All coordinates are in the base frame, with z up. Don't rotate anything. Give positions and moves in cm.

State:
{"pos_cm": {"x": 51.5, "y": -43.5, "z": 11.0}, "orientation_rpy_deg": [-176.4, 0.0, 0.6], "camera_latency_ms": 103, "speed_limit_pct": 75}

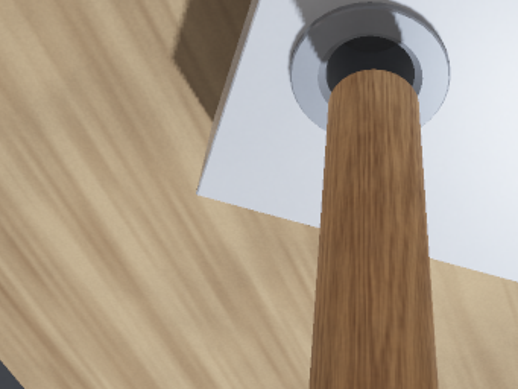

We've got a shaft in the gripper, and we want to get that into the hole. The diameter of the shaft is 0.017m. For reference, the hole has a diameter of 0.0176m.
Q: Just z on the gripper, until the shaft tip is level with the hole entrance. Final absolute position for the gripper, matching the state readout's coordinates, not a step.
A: {"x": 51.5, "y": -43.5, "z": 9.9}
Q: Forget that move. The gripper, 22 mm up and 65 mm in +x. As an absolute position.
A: {"x": 58.0, "y": -43.5, "z": 13.2}
